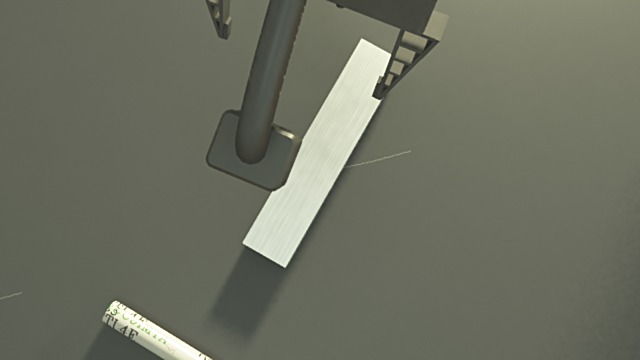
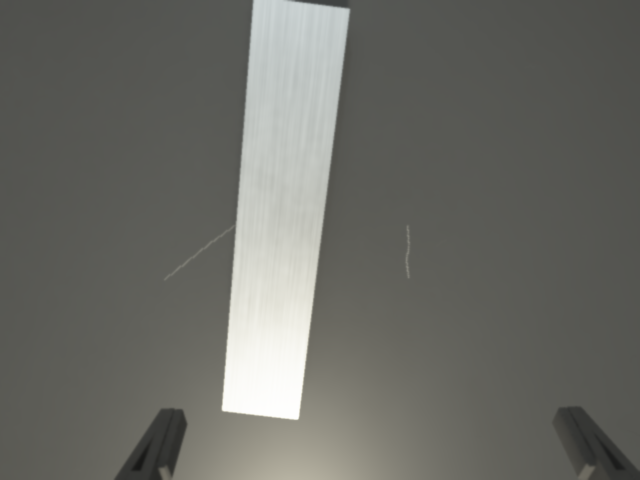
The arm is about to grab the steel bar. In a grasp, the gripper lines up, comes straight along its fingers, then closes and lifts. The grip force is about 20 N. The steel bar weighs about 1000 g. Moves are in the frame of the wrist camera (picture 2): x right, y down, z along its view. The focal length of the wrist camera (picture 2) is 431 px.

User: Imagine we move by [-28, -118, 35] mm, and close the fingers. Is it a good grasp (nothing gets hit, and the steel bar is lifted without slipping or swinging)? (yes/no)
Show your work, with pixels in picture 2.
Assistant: Open fingertips: [133, 20] and [411, 15]
Their height above the table: 30 mm
Way in: clear.
Between the pads: nothing. They close 6 mm short of it.
Answer: no
